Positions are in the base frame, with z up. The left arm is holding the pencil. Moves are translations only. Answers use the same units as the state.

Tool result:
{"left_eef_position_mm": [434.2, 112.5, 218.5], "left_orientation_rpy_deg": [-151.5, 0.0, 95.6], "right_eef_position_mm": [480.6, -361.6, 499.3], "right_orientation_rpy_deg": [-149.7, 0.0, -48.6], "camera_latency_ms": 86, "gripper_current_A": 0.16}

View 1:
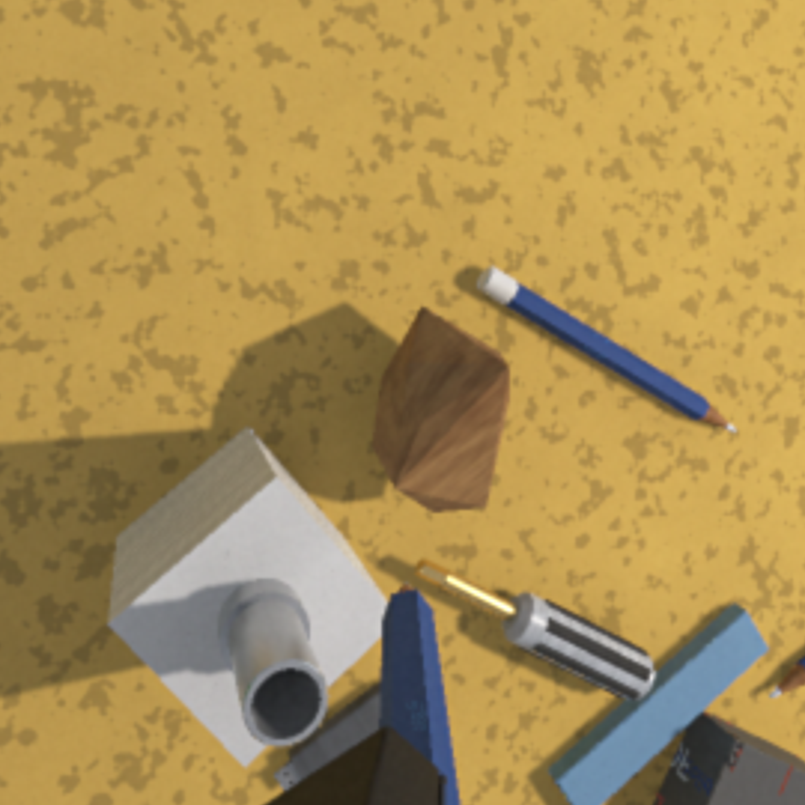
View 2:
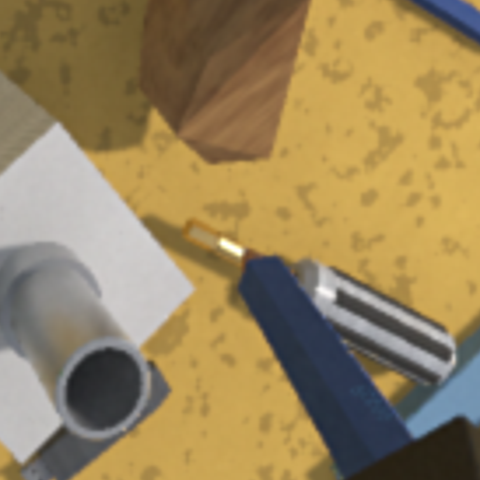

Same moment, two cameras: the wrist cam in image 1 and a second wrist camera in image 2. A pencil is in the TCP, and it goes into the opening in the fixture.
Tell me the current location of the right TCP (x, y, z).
[480.6, -361.6, 499.3]

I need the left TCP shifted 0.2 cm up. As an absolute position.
[434.2, 112.5, 220.5]

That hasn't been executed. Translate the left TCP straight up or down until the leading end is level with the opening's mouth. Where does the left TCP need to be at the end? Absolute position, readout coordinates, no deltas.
[434.2, 112.5, 210.6]
